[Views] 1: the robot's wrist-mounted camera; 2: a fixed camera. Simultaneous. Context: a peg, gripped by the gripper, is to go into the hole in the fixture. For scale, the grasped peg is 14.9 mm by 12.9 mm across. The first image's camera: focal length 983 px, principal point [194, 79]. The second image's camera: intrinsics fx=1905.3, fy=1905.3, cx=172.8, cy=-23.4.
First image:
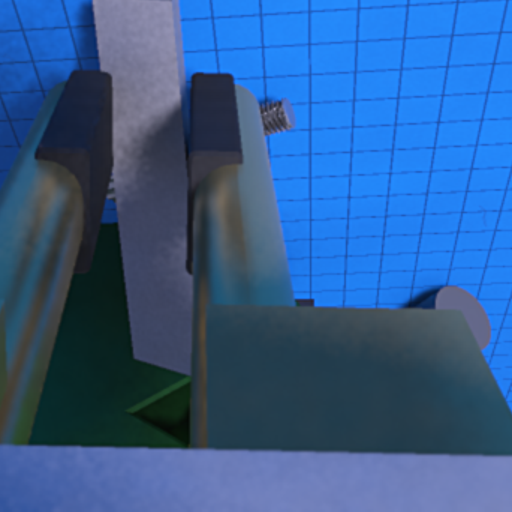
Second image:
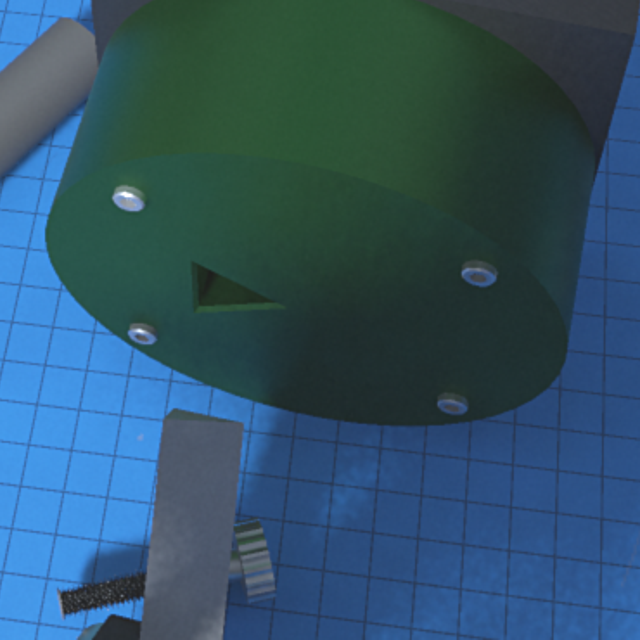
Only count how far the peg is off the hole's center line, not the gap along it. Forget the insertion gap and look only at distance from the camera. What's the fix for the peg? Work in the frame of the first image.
Move it toward the camera.
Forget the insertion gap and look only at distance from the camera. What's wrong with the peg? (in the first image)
Too far from the camera.
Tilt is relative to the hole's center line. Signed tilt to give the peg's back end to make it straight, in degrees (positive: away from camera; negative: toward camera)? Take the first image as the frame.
-32°
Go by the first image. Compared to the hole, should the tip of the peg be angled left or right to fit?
Left.
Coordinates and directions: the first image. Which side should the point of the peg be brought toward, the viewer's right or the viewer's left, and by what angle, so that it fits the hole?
The viewer's left, 6°
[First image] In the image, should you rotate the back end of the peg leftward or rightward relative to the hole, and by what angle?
Rightward, 6°
